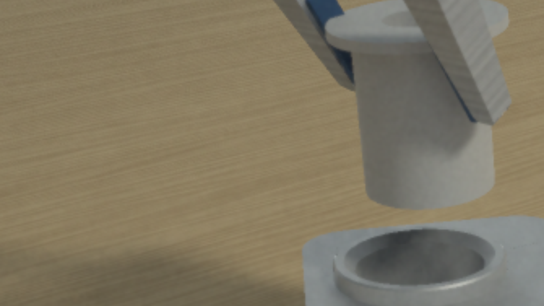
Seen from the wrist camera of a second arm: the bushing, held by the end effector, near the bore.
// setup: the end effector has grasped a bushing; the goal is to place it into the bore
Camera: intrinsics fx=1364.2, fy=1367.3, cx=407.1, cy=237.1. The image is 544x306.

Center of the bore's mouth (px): (419, 255)
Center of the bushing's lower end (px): (430, 184)
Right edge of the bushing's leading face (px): (494, 179)
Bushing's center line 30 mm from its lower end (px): (417, 26)
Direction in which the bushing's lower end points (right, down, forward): [0.08, 0.92, 0.39]
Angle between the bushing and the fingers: 27.7 deg
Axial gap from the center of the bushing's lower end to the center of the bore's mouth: 12.2 mm
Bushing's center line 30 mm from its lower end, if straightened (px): (421, 24)
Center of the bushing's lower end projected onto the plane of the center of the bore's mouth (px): (433, 246)
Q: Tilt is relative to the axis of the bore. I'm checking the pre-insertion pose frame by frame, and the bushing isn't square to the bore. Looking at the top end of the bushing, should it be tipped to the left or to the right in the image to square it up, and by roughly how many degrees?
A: To the right, about 1.5°
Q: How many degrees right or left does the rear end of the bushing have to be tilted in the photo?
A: 1.5° right.
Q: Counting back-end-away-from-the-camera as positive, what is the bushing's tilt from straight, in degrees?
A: -2.3 degrees
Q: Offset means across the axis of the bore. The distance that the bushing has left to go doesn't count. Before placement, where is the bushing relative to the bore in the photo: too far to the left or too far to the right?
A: It's too far to the right.
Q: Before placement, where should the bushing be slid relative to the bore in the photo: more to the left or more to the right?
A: It should be slid more to the left.
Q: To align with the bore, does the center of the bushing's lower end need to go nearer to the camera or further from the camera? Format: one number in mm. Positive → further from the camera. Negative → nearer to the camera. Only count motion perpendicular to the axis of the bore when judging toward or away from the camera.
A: -4.5
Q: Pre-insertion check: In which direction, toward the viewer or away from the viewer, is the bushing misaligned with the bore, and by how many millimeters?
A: Away from the viewer, 4.5 mm
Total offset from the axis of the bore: 5.3 mm
